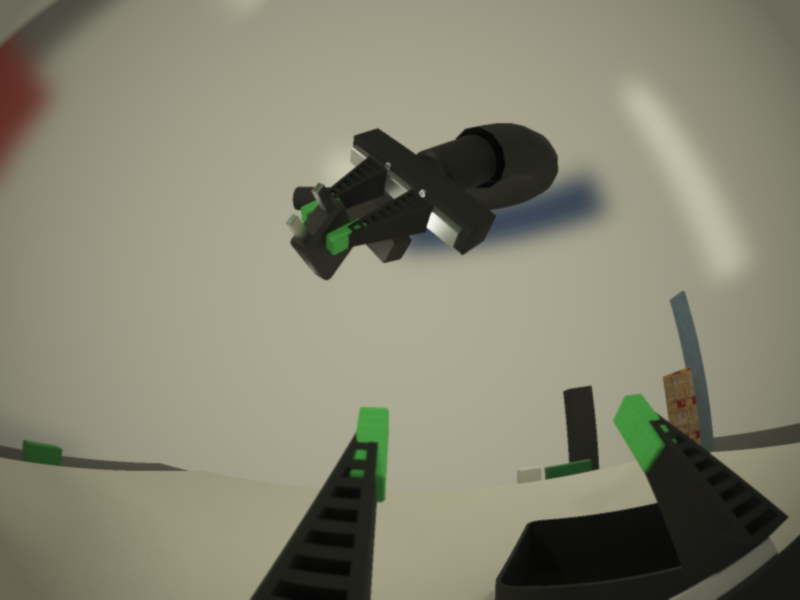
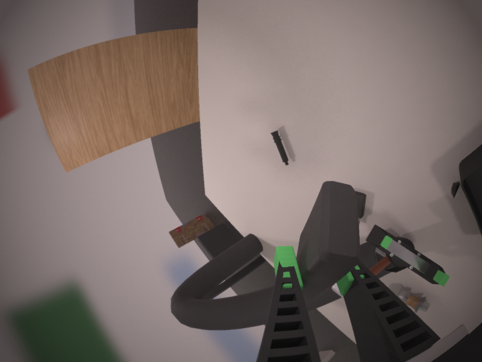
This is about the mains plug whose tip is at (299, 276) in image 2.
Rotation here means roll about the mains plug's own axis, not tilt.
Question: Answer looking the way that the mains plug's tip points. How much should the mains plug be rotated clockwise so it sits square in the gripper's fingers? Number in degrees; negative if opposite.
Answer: -16.5
